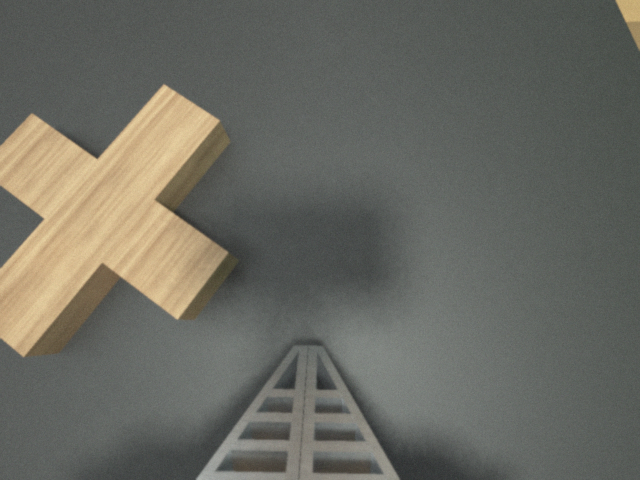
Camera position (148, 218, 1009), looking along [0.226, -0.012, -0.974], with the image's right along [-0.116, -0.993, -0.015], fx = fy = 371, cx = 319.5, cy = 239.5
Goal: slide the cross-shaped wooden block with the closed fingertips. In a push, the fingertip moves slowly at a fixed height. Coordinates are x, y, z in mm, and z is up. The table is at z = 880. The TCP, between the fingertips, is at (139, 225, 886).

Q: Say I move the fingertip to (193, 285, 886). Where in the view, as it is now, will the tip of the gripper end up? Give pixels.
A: (119, 217)

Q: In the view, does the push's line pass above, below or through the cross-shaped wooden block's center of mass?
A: Through it

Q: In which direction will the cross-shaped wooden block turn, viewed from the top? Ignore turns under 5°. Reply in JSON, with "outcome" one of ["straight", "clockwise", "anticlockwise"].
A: {"outcome": "straight"}
